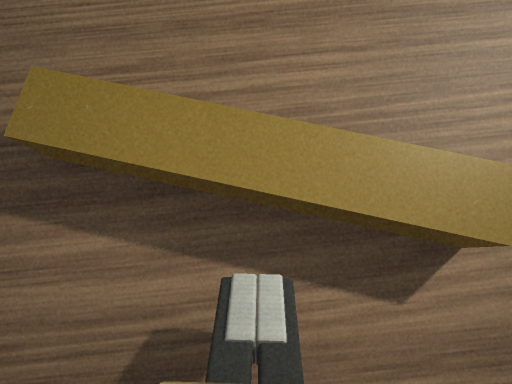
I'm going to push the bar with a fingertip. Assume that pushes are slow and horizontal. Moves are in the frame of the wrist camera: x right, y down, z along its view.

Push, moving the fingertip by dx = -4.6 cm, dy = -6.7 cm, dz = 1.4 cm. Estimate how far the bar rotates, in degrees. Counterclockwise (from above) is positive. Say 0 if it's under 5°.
-14

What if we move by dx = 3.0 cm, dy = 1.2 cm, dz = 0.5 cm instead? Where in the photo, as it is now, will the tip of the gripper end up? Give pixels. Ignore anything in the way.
(330, 313)

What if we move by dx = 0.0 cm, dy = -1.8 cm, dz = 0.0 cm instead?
(256, 238)

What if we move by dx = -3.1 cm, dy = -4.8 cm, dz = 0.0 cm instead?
(176, 161)
